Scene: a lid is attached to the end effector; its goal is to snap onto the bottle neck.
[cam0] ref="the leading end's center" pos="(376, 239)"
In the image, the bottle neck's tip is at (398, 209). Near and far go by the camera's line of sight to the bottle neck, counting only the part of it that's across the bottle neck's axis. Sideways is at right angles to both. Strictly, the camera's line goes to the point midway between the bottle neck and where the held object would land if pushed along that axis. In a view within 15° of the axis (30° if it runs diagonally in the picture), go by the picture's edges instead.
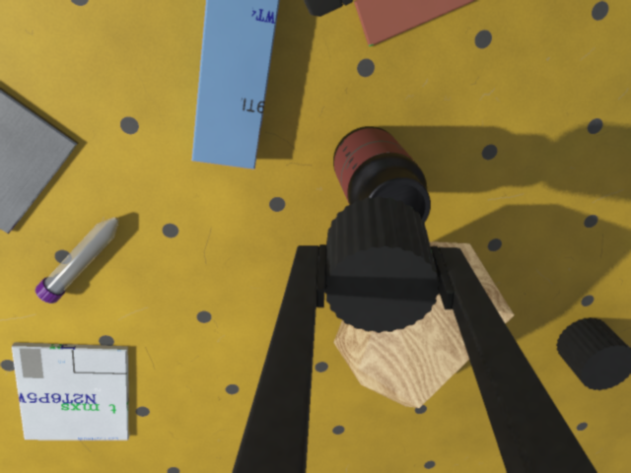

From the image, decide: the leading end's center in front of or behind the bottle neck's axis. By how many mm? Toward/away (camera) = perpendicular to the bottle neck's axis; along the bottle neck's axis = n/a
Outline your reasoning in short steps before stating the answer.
Leading end at (376, 239), bottle neck at (398, 209)
Gap along the axis ≈ 24.7 mm
Pushed straight on, it lands at (360, 206)
Its miss has a component of 21.1 px toward the viewer
Scale that way ≈ 2.53 px/mm
Offset = 21.1 / 2.53 = 8.3 mm
=> 8.3 mm in front
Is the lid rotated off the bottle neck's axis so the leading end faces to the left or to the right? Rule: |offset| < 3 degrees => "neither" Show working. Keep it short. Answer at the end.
Leading end at (376, 239)
20 mm back along its center line: (380, 281)
If it were straight, that would be at (393, 273)
The difference has a component of 14.9 px to the left
At about 3.67 px/mm, that's 14.9 / 3.67 = 4.1 mm
Its back end leans asin(4.1 / 20) = 12° that way, so its leading end points to the right
=> right
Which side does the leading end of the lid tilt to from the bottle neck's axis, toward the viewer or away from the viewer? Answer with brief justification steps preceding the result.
Leading end at (376, 239)
20 mm back along its center line: (380, 281)
If it were straight, that would be at (393, 273)
The difference has a component of 2.6 px away from the viewer
At about 3.04 px/mm, that's 2.6 / 3.04 = 0.9 mm
Its back end leans asin(0.9 / 20) = 3° that way, so its leading end points toward the viewer
=> toward
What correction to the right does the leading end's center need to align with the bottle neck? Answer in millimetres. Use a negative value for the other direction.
10.9
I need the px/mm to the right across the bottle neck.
2.9
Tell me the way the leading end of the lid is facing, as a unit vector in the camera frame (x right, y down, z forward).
[0.04, -0.57, 0.82]
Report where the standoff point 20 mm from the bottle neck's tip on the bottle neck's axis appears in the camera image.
(414, 235)
